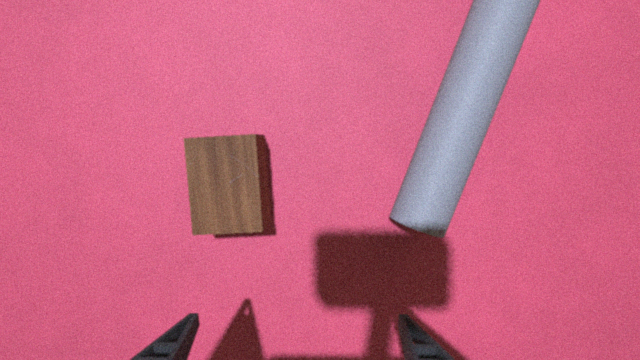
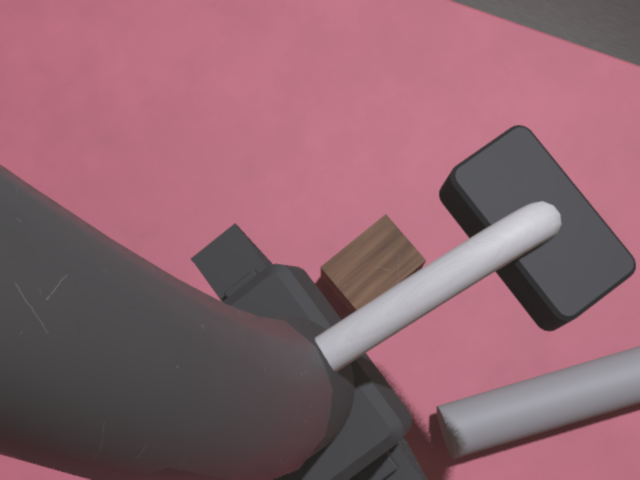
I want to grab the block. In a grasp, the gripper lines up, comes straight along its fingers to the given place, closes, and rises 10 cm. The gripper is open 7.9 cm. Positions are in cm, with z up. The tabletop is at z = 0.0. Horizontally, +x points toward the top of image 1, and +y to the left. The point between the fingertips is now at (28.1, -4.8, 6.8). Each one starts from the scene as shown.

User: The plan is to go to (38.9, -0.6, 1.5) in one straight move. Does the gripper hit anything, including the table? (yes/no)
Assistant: no

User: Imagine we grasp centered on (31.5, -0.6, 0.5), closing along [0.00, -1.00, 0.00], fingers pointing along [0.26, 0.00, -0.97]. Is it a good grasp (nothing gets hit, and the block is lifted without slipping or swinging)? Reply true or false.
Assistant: true

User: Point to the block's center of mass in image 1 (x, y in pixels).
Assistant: (230, 182)
